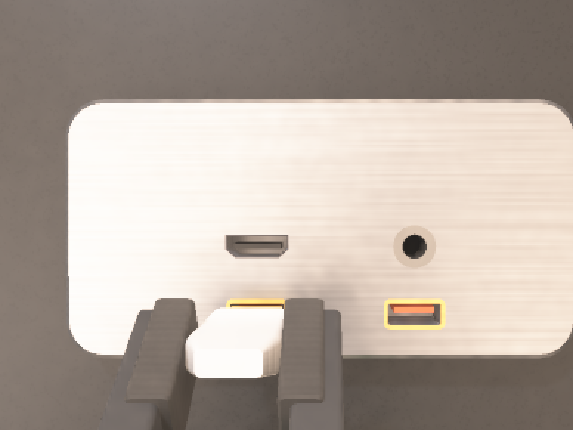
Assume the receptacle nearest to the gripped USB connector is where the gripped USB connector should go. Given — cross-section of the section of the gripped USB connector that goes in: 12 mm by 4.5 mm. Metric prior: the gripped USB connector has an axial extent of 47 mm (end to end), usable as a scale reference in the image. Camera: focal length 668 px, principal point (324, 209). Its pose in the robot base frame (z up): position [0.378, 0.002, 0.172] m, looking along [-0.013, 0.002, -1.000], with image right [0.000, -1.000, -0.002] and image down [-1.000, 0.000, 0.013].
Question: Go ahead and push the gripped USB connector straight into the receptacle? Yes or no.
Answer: Yes. It's lined up and straight, so slide it straight in.

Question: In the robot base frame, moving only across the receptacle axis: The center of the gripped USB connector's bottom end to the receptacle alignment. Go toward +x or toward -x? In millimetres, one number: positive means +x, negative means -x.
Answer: 0.2

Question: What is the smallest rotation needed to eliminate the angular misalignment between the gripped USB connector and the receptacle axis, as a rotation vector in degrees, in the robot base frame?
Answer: [0, 0, 0]

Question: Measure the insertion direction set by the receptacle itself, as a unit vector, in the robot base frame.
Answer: [0.00, 0.00, -1.00]

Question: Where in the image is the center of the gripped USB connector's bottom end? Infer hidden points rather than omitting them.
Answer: (256, 315)

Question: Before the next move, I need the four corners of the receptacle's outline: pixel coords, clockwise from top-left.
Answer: (230, 303), (283, 303), (283, 325), (230, 324)

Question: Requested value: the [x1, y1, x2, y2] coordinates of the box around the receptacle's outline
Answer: [230, 303, 283, 325]

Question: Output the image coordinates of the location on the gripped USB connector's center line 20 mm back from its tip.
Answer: (247, 331)

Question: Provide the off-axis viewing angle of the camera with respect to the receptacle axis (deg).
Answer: 11

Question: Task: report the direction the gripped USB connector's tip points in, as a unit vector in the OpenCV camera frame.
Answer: [0.00, -0.01, 1.00]

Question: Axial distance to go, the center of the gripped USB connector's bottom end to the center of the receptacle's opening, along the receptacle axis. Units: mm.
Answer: Hard to tell from nearly end-on: roughly 0 to 9 mm. A side view would settle it.

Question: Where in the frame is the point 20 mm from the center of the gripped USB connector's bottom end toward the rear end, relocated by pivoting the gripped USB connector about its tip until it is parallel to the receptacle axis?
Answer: (247, 331)

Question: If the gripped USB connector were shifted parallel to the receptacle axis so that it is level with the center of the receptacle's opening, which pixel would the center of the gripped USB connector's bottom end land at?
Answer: (257, 315)
